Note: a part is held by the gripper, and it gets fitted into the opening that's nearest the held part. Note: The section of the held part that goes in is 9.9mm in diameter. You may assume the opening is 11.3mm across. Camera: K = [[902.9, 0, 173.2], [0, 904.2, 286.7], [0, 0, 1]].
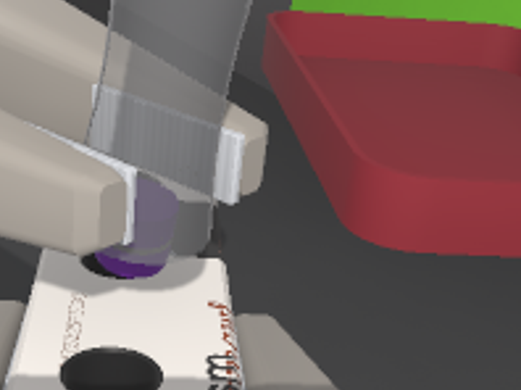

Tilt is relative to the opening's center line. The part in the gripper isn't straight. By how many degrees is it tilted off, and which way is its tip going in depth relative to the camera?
10°, tip away from the camera
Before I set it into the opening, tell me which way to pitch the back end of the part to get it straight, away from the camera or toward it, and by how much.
Away from the camera by 10°
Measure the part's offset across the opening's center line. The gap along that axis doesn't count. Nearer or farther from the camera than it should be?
nearer
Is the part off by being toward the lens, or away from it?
Toward the lens, 9.8 mm.
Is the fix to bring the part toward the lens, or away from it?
Away from the lens, 9.8 mm.
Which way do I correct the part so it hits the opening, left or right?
left
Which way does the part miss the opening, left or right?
right
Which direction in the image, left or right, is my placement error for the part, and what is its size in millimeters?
Right, 1.3 mm
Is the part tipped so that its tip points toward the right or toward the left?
Its tip points toward the left.
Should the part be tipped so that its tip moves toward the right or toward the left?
Its tip should move toward the right.
